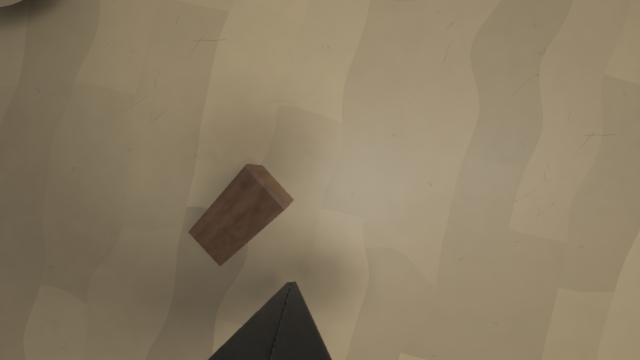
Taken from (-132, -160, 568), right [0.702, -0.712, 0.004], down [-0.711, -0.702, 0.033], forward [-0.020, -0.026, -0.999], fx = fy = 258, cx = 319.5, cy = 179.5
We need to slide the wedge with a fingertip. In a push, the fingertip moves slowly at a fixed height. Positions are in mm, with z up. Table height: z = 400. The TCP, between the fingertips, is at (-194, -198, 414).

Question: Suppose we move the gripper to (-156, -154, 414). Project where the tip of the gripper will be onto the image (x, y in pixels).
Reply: (282, 193)

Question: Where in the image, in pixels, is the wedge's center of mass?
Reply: (247, 208)

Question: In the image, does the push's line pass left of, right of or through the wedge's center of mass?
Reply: Right of it

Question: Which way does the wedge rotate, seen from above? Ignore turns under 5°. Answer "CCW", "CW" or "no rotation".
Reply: CCW

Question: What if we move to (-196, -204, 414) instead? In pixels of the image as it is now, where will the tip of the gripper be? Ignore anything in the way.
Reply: (296, 298)
